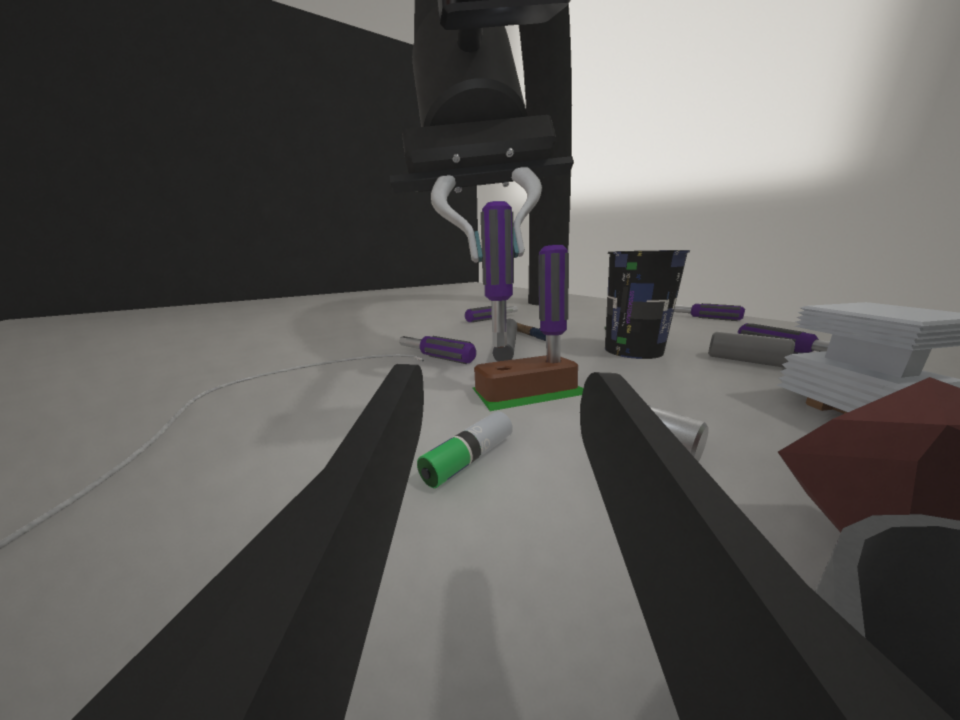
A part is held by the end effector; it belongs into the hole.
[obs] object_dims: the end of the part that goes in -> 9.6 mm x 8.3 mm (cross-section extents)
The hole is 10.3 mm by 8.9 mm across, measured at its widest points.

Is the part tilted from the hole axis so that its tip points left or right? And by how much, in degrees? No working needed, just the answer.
left, 1°
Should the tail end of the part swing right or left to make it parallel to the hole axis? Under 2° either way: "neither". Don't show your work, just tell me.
neither
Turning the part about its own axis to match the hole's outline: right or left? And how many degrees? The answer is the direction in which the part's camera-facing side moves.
Hard to tell from this view: somewhere between 13° left and 20° right. I'd look again from closer, or from another side.
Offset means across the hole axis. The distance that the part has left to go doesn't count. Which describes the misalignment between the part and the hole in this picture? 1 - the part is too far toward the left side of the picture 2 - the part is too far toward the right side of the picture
1
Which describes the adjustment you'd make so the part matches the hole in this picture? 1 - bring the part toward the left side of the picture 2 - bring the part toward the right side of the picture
2
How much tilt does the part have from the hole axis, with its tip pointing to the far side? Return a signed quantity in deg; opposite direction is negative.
2
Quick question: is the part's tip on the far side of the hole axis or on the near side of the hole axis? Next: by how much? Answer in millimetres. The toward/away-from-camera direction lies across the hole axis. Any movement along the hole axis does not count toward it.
Hard to tell from this view: somewhere between 2 mm to the near side and 10 mm to the far side. A closer look or another angle would help.
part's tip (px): [499, 346]
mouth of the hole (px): [503, 367]
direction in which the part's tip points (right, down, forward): [0.04, 0.96, 0.27]
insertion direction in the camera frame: [0.05, 0.97, 0.23]
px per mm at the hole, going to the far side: 0.4
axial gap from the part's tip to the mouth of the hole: 14 mm
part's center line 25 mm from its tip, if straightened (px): [498, 308]
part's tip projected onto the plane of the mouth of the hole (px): [500, 366]
